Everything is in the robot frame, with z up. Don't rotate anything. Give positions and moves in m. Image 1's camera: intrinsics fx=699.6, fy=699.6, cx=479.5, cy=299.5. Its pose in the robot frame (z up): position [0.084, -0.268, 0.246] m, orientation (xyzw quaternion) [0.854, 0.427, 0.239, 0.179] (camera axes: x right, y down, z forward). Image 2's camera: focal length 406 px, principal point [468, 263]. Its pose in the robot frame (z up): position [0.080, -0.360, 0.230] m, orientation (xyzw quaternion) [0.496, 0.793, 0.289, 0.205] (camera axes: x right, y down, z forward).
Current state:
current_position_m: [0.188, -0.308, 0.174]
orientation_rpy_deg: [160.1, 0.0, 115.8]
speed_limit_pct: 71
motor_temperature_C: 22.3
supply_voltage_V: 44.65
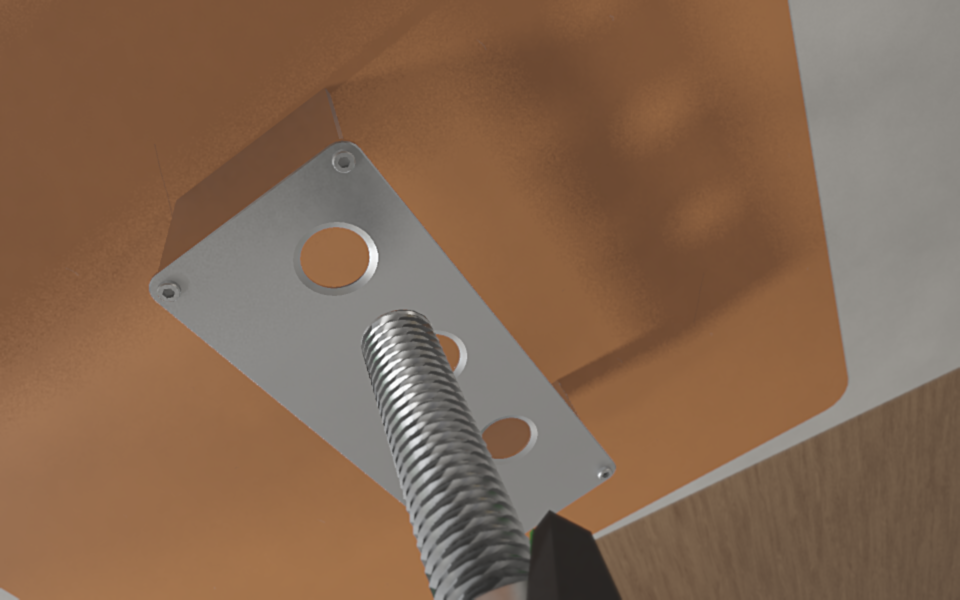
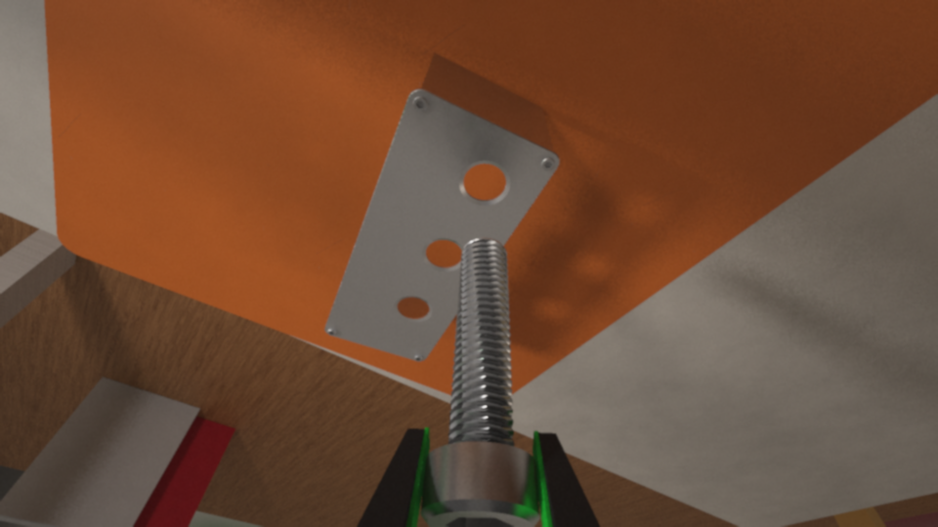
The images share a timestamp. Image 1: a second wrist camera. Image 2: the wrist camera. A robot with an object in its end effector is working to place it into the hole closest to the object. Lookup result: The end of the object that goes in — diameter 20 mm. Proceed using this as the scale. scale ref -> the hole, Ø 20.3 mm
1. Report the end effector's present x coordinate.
0.188

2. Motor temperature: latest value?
22.3 C

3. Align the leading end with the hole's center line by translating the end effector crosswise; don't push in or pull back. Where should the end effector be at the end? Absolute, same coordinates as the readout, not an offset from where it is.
[0.175, -0.314, 0.174]

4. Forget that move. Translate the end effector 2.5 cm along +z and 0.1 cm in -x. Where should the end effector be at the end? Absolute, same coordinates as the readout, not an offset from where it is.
[0.187, -0.308, 0.199]
